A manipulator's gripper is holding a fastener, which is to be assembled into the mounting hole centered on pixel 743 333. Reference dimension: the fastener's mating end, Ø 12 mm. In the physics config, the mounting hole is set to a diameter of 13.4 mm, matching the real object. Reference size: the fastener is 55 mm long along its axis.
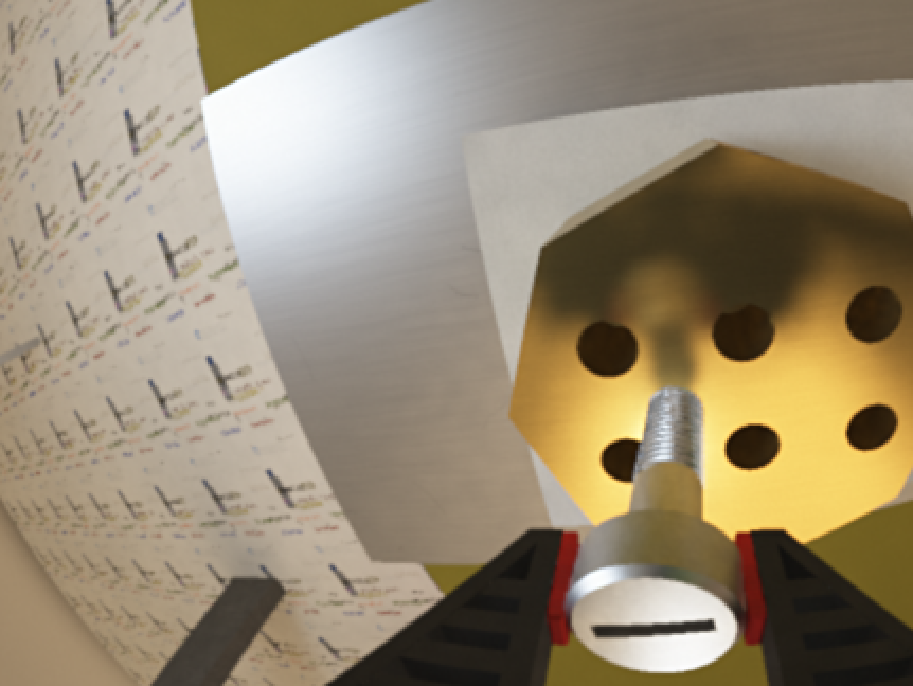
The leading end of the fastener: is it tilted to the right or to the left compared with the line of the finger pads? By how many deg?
Right, 5°

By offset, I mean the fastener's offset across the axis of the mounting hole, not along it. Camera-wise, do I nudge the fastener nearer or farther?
nearer
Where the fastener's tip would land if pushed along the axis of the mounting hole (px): [675, 391]
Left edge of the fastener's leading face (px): [648, 412]
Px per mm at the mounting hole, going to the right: 4.8
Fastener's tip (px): [675, 409]

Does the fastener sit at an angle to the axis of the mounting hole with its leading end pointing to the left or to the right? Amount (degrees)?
Right, 4°

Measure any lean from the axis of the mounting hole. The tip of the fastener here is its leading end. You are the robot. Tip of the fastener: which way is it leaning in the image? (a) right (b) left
a
